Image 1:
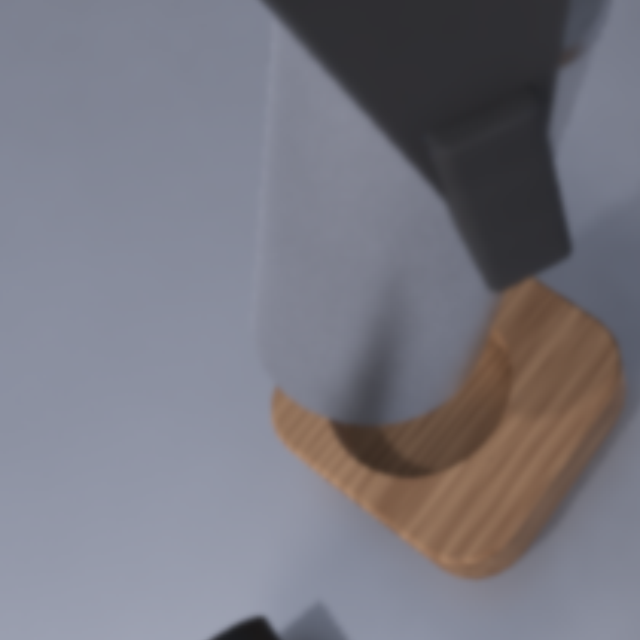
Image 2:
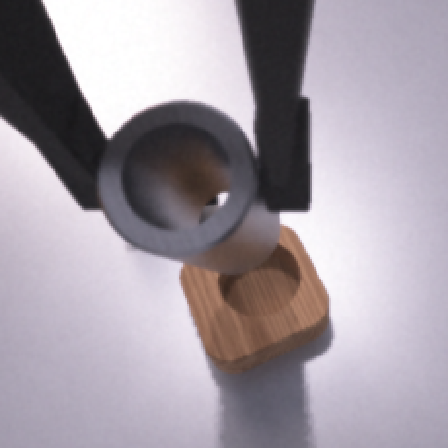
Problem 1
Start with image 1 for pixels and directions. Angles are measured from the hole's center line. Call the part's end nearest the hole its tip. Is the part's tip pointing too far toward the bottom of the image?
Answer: Yes
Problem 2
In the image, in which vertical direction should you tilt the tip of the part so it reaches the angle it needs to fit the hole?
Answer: Up
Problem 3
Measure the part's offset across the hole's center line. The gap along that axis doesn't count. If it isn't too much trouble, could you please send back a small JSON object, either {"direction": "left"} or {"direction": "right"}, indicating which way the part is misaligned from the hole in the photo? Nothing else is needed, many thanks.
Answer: {"direction": "right"}
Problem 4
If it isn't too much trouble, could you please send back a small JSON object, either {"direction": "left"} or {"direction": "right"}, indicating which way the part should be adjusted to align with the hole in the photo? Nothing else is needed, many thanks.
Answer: {"direction": "left"}
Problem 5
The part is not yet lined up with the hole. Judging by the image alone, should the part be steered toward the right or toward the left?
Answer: Toward the left
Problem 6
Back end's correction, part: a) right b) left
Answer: b
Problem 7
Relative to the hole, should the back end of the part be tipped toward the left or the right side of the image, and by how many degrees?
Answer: Toward the left side, 18 degrees
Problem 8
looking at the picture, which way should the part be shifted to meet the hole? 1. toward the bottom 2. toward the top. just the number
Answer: 2
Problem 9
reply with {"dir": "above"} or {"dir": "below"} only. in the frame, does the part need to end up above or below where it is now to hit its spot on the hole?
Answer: {"dir": "above"}
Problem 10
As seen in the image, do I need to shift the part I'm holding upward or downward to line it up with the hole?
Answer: upward
